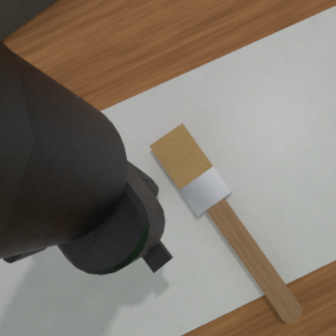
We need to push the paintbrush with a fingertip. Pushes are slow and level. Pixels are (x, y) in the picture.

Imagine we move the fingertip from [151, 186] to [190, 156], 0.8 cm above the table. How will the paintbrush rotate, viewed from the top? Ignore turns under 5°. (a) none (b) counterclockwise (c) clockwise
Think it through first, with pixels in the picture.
In the picture, it goes mostly right.
The center of mass is at [220, 211].
The push's line passes above the center of mass.
Pushing right, above the center of mass, turns it clockwise.
Answer: c
